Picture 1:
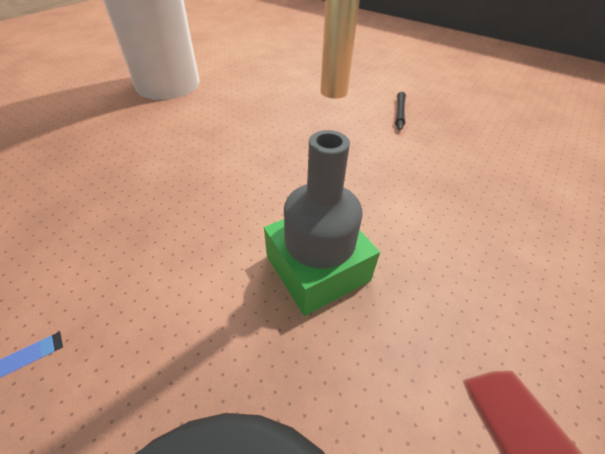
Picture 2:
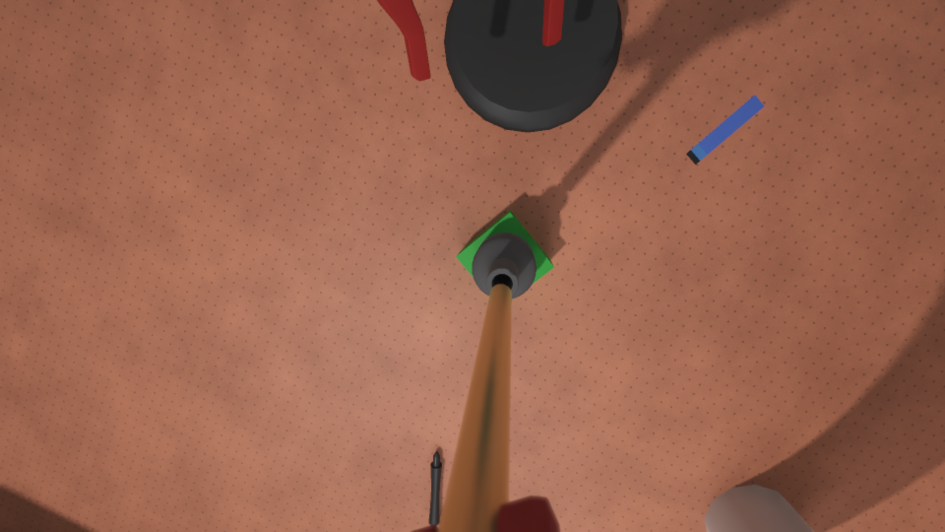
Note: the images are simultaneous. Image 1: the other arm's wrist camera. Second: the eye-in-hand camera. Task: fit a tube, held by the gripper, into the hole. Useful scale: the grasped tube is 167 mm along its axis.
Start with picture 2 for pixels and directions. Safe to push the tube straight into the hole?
Yes. It's lined up and straight, so slide it straight in.
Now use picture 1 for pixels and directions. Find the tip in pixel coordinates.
(334, 91)
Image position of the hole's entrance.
(329, 140)
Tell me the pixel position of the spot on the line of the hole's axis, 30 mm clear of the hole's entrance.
(335, 69)
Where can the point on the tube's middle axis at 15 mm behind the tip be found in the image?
(337, 50)
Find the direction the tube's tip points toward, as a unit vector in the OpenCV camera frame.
[-0.02, 0.67, 0.74]
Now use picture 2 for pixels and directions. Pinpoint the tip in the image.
(500, 294)
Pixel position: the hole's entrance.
(502, 284)
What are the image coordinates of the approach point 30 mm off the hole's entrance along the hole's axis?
(500, 299)
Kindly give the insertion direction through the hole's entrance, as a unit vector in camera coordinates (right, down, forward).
[0.10, -0.19, 0.98]
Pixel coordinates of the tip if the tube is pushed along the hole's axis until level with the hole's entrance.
(502, 284)
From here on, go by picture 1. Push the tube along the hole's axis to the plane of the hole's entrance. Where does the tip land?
(329, 140)
